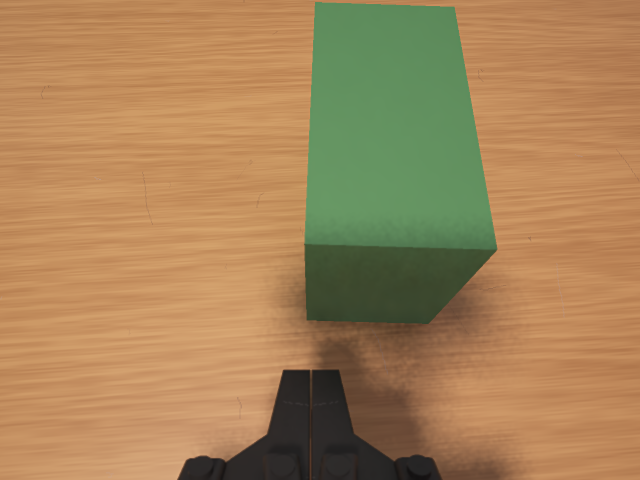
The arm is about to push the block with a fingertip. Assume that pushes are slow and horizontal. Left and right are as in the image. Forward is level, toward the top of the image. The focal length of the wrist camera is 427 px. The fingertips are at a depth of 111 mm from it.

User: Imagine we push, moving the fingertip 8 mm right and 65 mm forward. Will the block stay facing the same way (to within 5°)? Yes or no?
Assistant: No

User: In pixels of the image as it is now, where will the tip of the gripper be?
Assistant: (338, 175)

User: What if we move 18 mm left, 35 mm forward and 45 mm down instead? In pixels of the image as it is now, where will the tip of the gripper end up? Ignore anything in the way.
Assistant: (264, 307)

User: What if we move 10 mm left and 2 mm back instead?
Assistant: (273, 393)
